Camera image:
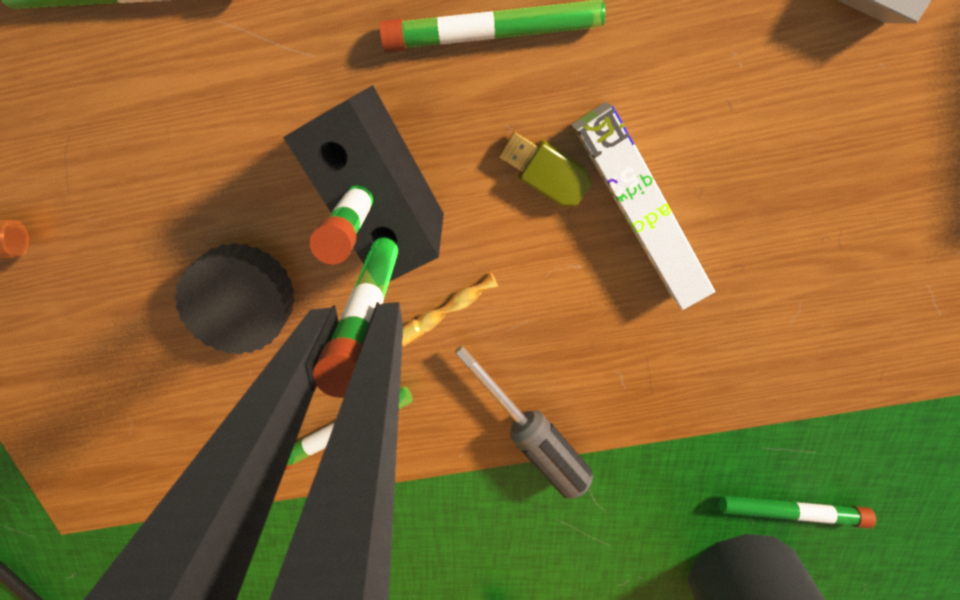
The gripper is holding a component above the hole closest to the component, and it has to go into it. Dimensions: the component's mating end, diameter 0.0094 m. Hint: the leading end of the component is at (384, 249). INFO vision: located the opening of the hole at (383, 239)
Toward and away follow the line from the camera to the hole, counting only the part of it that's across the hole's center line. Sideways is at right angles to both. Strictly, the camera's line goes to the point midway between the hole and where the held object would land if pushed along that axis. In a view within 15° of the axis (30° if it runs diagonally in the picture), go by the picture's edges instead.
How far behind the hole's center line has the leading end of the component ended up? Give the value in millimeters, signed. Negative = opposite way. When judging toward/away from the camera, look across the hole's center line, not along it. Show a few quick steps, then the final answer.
Tip at (384, 249), hole at (383, 239)
Gap along the axis ≈ 1.1 mm
Pushed straight in, it lands at (385, 248)
Its miss has a component of 7.4 px away from the viewer
Scale that way ≈ 2.61 px/mm
Offset = 7.4 / 2.61 = 2.8 mm
Final answer: 2.8
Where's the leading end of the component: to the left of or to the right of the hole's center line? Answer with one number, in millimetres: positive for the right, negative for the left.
1.7
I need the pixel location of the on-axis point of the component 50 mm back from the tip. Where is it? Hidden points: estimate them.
(362, 310)
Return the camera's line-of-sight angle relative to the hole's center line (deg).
20°
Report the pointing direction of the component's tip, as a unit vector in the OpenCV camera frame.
[-0.01, -0.42, 0.91]
